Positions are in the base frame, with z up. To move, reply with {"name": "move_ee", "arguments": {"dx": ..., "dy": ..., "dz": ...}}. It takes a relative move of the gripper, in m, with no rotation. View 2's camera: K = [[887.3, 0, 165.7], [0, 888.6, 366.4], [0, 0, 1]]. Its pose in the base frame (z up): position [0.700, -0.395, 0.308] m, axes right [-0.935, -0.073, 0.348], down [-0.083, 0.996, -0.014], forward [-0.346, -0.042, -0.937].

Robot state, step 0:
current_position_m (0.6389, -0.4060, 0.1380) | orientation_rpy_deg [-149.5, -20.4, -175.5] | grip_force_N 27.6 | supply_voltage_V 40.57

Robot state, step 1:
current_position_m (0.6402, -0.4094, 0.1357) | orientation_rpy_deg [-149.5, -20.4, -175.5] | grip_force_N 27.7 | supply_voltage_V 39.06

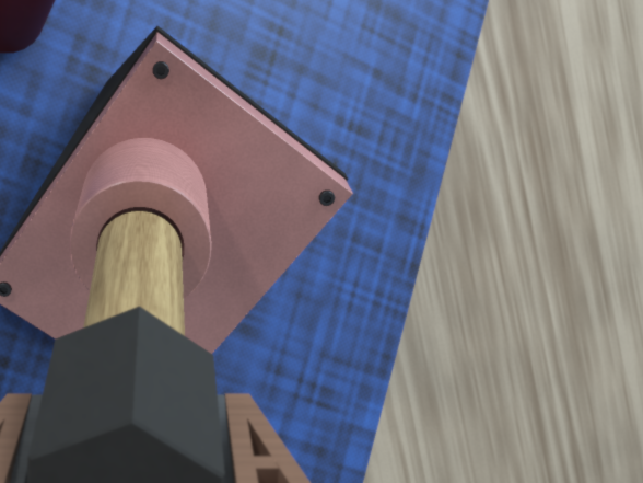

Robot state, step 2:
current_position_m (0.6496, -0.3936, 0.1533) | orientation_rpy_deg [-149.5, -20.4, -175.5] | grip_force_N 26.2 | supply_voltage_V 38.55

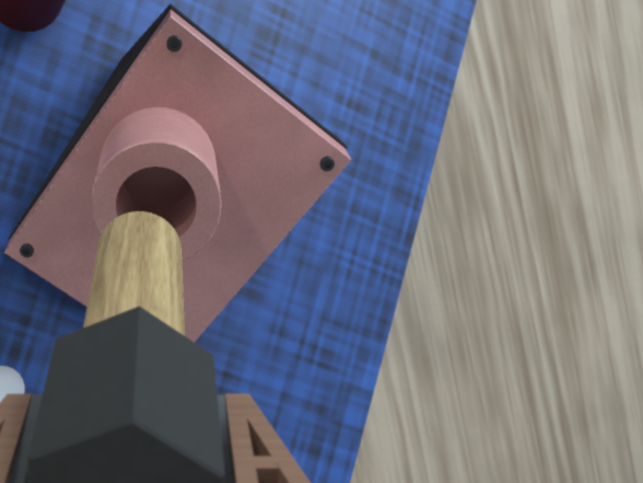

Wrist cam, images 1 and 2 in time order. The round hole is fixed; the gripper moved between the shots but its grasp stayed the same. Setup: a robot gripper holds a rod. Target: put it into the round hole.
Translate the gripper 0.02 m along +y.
{"name": "move_ee", "arguments": {"dx": 0.0000, "dy": 0.0200, "dz": 0.0000}}
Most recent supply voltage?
38.55 V
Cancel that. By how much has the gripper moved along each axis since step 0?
(0.0107, 0.0124, 0.0153)
